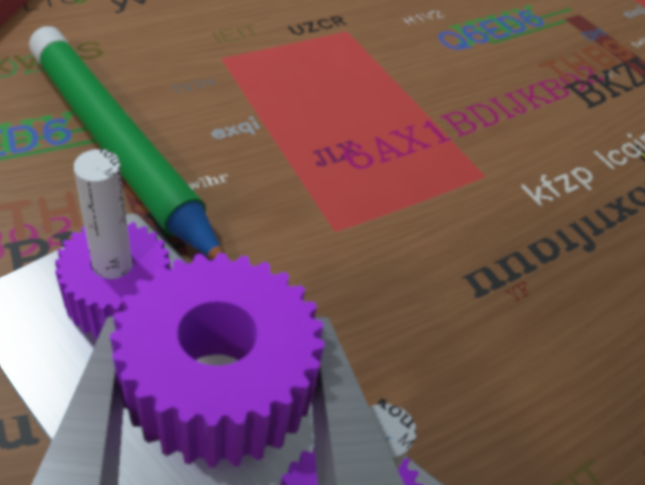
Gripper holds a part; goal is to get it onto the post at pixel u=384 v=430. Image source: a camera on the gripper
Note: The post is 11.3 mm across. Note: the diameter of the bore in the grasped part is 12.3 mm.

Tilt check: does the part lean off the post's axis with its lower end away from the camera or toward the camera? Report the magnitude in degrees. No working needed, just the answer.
0°
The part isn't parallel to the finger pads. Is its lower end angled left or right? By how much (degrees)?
0°
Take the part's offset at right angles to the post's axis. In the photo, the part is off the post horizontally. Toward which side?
The left side
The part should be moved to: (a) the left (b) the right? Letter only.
b
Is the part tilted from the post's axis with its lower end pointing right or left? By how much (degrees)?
0°
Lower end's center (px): (216,383)
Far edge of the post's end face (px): (388,404)
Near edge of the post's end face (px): (380,457)
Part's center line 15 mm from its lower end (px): (217,339)
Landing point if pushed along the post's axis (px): (217,401)
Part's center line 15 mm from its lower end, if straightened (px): (216,340)
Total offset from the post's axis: 30.4 mm
